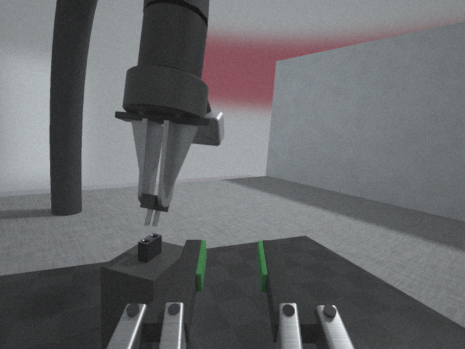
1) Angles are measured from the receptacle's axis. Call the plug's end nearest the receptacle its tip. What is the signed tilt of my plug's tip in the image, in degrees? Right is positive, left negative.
-12°
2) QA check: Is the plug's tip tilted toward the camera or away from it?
The tip is tilted 19° toward the camera.
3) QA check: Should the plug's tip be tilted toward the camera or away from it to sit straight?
The tip should be tilted 19° away from the camera.
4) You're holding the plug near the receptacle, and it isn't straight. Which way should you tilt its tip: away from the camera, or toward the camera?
away
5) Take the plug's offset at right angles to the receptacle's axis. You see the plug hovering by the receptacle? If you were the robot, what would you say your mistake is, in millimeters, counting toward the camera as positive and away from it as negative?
-5.7 mm
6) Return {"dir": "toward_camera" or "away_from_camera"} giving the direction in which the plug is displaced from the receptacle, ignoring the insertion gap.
{"dir": "away_from_camera"}
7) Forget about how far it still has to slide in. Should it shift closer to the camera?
Yes
